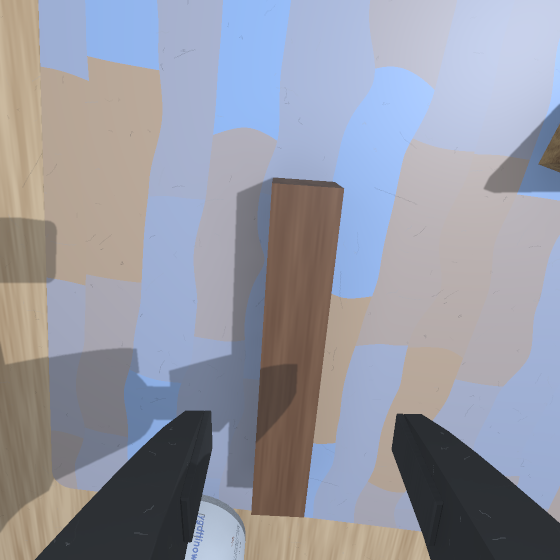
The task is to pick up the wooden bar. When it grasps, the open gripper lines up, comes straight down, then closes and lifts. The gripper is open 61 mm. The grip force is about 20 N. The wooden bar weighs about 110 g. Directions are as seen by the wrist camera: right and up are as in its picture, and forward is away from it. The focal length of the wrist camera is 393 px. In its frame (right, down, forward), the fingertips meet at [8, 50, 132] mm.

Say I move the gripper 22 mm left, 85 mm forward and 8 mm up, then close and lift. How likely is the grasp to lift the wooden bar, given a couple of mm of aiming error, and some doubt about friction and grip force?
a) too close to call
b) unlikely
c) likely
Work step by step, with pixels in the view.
Open fingertips: [199, 355] and [310, 357]
Their height above the table: 10 mm
Way in: a finger hits the wooden bar at [317, 364].
Answer: b
